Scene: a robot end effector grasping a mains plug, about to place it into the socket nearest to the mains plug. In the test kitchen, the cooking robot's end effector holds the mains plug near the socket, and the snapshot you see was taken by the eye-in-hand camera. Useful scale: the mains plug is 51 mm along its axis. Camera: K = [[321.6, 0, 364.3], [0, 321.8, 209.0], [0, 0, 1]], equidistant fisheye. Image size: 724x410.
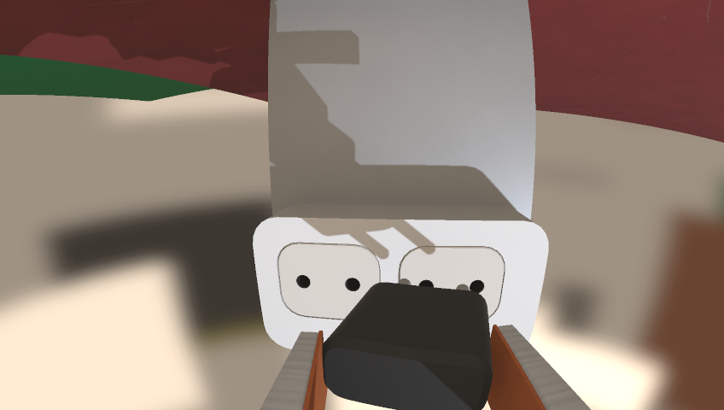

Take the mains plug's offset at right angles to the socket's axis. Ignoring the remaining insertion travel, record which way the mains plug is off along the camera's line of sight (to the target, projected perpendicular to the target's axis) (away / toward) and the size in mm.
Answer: Toward, 7.7 mm
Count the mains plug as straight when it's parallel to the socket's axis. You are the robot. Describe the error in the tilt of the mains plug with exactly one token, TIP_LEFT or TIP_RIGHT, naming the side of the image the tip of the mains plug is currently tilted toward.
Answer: TIP_RIGHT
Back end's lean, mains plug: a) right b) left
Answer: b
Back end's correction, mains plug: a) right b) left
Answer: a
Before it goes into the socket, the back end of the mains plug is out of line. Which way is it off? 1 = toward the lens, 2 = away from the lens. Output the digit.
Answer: 1
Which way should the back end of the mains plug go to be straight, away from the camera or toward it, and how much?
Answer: Away from the camera, 7 degrees.
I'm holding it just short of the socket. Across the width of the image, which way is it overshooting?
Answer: To the left.
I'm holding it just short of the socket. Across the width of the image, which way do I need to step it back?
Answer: To the right.
